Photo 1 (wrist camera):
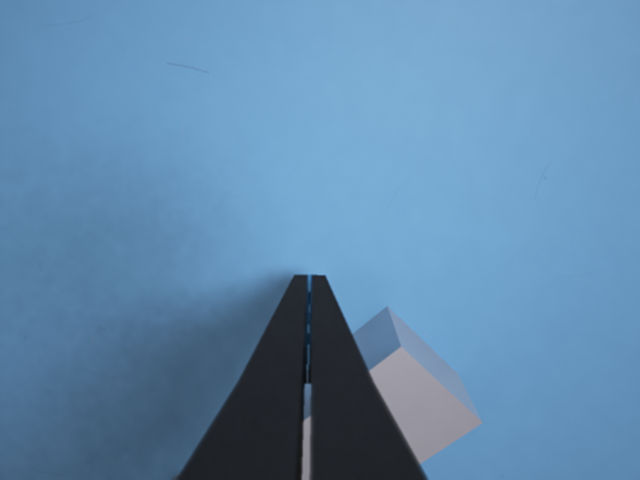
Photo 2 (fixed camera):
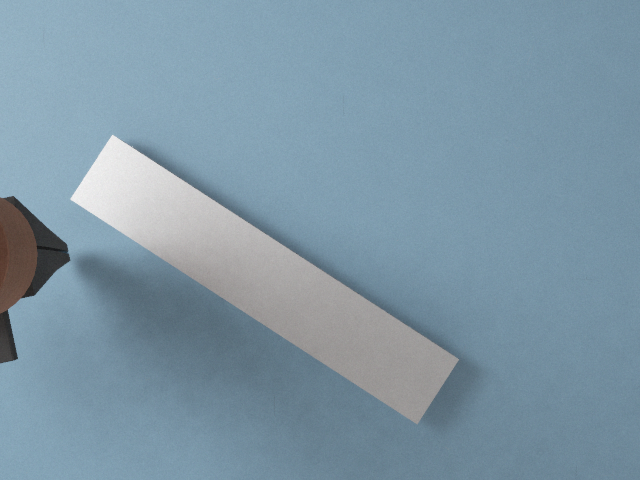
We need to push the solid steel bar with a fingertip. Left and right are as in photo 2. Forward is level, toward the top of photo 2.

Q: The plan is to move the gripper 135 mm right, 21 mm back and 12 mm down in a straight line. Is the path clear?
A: No
